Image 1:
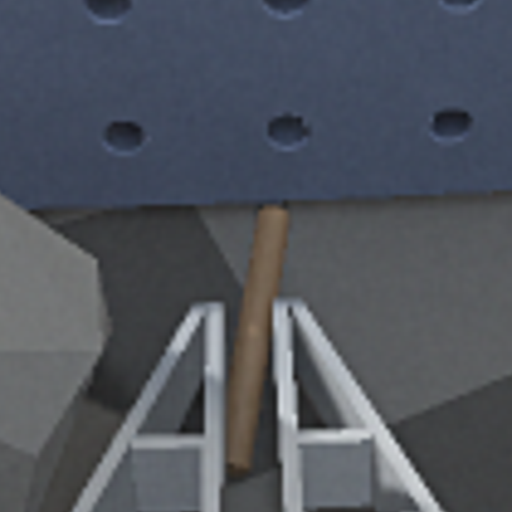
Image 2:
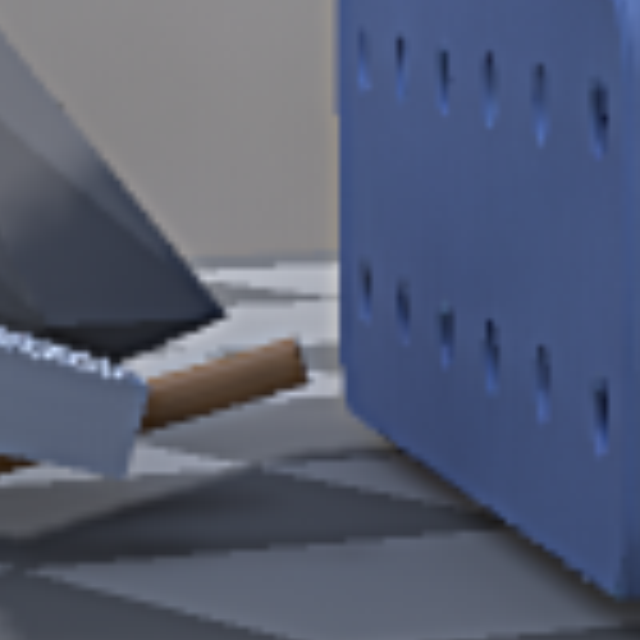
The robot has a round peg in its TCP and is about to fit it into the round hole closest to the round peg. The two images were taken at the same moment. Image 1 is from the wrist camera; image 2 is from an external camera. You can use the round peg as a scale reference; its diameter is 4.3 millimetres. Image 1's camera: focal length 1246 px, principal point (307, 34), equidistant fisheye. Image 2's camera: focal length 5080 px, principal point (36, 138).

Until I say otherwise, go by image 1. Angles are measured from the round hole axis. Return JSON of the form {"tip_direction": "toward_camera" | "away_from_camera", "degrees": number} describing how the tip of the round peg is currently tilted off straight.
{"tip_direction": "toward_camera", "degrees": 16}

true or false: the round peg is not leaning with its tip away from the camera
true

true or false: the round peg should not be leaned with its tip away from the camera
false

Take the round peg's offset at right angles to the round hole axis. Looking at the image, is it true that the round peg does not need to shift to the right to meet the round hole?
No

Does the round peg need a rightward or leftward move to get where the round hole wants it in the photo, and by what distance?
Rightward, 2.4 mm

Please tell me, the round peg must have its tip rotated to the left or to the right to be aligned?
To the left.
